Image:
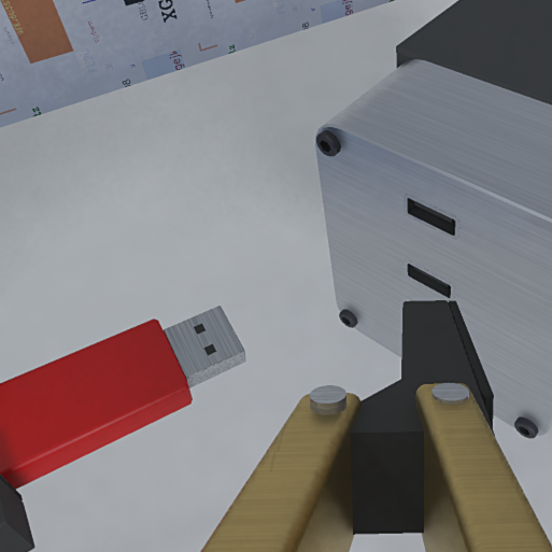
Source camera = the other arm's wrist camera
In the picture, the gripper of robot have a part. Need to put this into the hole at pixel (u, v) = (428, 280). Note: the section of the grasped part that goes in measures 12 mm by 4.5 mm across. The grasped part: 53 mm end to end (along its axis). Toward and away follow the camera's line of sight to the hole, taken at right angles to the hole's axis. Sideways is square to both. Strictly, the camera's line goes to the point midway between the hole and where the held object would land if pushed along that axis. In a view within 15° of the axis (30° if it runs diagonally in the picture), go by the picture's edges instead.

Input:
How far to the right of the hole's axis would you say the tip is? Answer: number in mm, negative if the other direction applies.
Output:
-22.5
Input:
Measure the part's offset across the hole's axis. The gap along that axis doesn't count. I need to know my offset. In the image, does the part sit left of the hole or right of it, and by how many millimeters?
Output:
Left of it, 22.5 mm
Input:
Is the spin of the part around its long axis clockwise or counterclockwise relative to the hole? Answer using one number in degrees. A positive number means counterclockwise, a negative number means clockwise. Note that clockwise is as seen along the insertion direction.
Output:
-8
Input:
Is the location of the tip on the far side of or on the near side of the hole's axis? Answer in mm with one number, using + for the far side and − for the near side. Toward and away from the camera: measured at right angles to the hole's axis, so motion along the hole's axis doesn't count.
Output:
-3.4
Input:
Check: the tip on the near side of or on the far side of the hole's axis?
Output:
near side
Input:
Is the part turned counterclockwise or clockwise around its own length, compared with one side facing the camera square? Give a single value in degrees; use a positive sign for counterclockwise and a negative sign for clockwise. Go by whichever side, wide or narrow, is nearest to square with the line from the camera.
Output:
31
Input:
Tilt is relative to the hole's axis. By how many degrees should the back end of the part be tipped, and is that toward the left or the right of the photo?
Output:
20°, toward the right.
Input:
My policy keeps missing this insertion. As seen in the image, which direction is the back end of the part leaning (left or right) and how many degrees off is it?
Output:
Left, 20 degrees
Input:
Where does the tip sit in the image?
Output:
[233, 332]
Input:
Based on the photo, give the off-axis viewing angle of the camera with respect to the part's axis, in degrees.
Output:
81°
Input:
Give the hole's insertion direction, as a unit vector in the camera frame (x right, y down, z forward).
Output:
[0.61, -0.58, 0.54]
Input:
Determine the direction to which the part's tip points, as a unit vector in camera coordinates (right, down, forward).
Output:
[0.85, -0.35, 0.40]
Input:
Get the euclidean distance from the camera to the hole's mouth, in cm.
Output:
15.4 cm
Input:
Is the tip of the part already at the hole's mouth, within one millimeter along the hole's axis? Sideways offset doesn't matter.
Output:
no
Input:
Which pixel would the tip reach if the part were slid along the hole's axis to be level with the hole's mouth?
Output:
[366, 208]
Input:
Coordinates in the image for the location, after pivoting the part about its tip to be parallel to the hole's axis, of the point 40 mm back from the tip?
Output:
[58, 495]
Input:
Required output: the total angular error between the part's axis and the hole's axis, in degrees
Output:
21°
